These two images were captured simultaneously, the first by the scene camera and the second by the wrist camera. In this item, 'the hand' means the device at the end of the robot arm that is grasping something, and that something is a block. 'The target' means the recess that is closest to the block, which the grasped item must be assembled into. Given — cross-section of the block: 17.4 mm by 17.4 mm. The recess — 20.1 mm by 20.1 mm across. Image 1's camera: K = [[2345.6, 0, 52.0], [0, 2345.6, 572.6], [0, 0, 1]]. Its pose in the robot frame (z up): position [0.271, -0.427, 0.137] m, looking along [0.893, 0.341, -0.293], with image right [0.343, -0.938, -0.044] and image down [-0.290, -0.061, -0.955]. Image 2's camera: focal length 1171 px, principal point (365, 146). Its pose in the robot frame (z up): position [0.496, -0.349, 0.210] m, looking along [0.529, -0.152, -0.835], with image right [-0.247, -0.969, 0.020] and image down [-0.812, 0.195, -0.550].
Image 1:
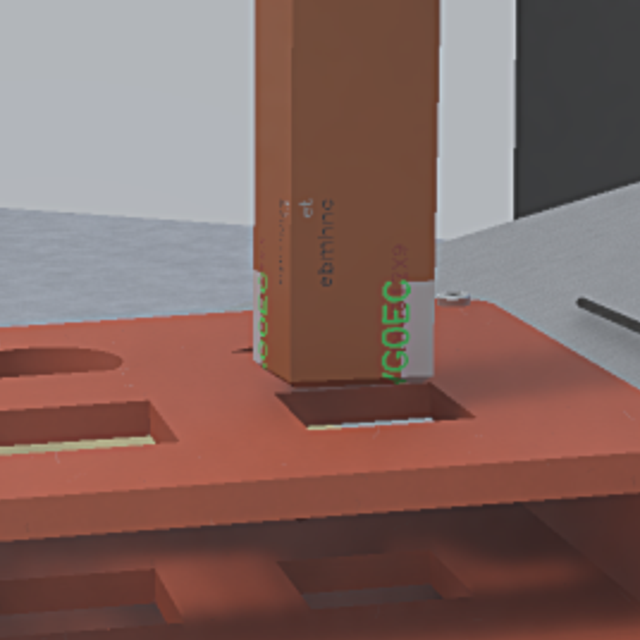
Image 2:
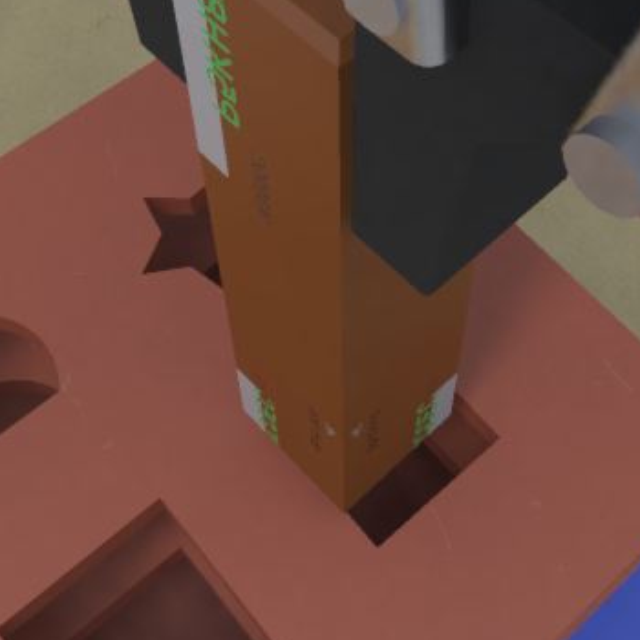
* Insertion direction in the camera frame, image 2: [-0.02, 0.55, 0.83]
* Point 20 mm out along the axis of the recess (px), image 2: (390, 365)
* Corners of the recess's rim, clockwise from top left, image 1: (273, 393), (430, 382), (477, 418), (309, 430)
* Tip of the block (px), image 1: (340, 375)
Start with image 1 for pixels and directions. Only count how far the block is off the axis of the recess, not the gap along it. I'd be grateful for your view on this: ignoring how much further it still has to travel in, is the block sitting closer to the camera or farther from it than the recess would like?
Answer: farther
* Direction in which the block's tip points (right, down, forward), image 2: [-0.01, 0.60, 0.80]
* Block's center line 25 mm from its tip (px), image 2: (346, 314)
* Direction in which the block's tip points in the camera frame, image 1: [0.02, 0.97, 0.24]
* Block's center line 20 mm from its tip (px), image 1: (342, 209)
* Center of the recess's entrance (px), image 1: (372, 405)
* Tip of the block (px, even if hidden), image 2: (347, 415)
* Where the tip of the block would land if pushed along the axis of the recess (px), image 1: (341, 401)
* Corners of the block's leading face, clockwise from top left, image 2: (255, 413), (349, 333), (438, 417), (344, 505)
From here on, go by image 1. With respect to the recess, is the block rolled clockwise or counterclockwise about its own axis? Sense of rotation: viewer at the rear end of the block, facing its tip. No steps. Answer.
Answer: Counterclockwise
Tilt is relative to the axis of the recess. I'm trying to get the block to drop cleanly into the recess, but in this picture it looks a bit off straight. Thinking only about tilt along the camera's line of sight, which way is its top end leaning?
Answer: Away from the camera
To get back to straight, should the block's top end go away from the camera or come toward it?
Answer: Toward
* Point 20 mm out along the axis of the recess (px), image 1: (371, 240)
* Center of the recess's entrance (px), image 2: (384, 429)
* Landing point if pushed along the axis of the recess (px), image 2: (346, 424)
